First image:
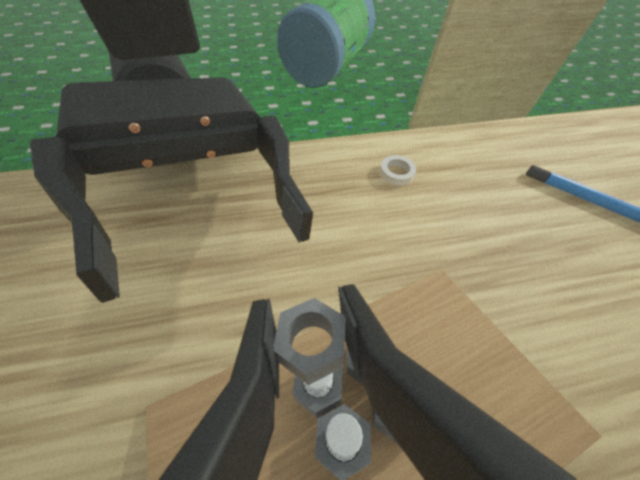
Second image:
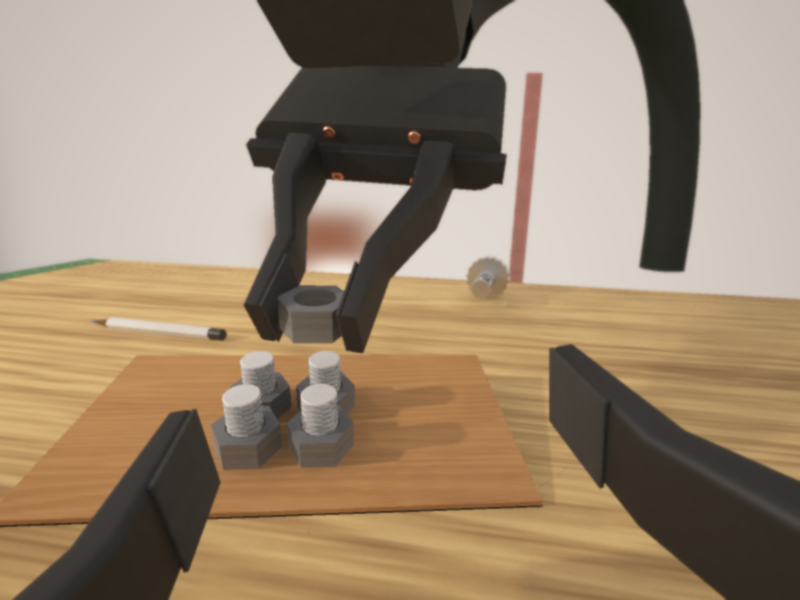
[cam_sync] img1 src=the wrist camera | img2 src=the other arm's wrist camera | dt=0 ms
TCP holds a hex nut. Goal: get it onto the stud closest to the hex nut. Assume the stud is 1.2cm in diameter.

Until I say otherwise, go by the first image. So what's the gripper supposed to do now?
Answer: It's lined up and straight, so push it straight on.
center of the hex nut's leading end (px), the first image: (312,346)
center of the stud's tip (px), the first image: (316,371)
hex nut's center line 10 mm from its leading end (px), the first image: (310,332)
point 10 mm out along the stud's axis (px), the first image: (315,361)
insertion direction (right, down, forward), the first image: [0.04, 0.67, 0.74]
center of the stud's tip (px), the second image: (318,393)
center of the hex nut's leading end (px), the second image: (316,328)
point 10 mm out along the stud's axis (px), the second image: (317,367)
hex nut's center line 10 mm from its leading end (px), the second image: (315,298)
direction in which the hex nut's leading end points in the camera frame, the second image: [-0.04, 0.92, 0.39]
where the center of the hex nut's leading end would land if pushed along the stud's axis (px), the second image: (319,393)
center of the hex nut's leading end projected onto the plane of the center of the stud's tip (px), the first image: (316,371)
